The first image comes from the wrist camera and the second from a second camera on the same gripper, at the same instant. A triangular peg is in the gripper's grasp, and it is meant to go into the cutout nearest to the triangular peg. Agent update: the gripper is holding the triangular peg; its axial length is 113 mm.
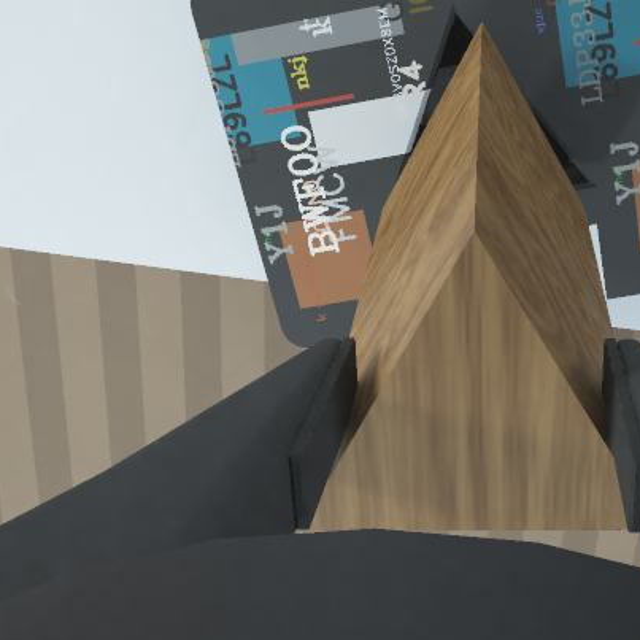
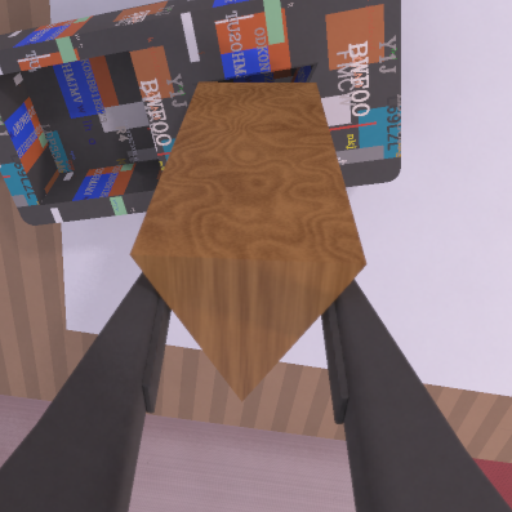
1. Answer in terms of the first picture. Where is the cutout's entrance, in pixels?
(477, 141)
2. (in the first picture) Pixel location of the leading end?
(483, 149)
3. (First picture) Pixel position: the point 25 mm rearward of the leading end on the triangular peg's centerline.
(482, 188)
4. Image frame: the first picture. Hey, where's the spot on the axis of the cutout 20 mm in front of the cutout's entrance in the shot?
(475, 163)
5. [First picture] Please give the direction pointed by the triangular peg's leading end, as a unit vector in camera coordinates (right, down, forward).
[0.01, -0.53, 0.85]
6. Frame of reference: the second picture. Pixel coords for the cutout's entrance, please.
(258, 107)
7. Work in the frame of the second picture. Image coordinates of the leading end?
(255, 114)
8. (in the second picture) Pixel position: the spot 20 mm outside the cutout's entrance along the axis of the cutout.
(258, 129)
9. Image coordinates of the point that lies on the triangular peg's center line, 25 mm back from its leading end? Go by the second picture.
(254, 139)
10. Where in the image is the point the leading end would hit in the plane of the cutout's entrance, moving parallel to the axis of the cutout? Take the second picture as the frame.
(255, 107)
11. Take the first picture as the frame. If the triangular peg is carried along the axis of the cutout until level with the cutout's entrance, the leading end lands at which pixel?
(483, 141)
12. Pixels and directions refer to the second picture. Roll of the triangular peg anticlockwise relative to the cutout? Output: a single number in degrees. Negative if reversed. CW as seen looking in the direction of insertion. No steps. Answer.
-10
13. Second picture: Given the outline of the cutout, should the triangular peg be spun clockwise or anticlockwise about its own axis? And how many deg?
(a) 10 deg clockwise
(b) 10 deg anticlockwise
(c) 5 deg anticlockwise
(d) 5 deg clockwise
b
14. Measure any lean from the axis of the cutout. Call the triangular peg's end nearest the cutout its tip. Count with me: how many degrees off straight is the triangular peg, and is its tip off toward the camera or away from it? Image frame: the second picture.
4 degrees, away from the camera.
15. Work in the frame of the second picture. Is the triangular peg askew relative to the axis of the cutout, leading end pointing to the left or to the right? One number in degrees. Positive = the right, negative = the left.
1
